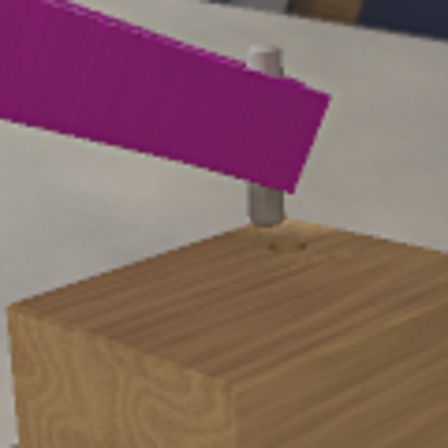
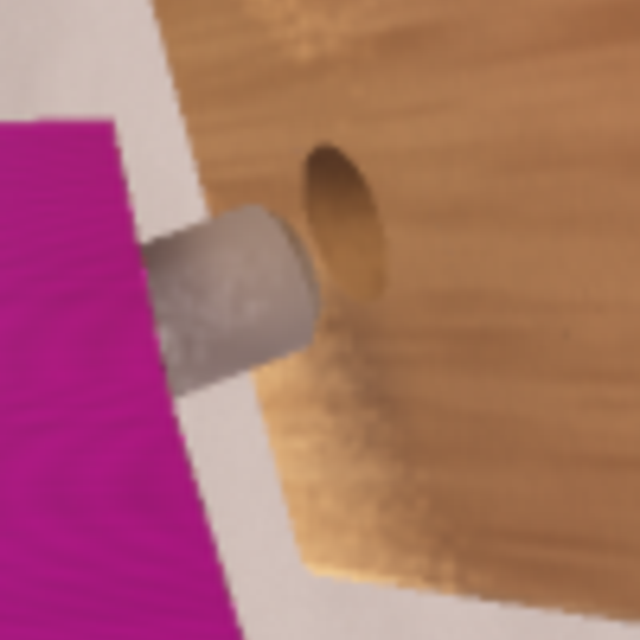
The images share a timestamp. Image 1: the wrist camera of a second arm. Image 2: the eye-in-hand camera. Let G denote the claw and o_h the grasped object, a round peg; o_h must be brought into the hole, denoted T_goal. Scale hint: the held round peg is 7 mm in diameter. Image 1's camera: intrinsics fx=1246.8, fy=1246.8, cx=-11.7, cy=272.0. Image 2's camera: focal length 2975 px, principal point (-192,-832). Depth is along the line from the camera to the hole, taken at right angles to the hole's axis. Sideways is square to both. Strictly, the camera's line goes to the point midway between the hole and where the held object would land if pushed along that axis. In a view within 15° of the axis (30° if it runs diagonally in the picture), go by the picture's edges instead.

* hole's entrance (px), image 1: (287,246)
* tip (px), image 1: (267,224)
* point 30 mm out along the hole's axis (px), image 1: (284,102)
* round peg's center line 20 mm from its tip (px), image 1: (265,126)
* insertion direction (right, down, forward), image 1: [0.09, 0.95, 0.31]
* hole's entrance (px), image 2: (344,223)
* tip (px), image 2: (295,268)
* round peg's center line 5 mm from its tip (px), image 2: (204,303)
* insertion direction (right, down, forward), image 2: [0.92, -0.12, 0.36]
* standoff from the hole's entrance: 6 mm
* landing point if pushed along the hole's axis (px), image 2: (395,238)
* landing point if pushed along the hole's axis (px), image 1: (267,251)
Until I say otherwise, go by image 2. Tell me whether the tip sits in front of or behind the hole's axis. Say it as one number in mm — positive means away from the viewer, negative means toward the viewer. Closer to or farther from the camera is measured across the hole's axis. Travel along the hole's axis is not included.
-5
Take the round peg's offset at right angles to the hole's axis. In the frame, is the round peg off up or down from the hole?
down
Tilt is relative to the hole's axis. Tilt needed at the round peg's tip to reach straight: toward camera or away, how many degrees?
Away, 5°
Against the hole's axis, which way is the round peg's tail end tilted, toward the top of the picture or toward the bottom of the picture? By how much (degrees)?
3° down
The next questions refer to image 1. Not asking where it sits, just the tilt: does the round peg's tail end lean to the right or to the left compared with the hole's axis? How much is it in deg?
0°
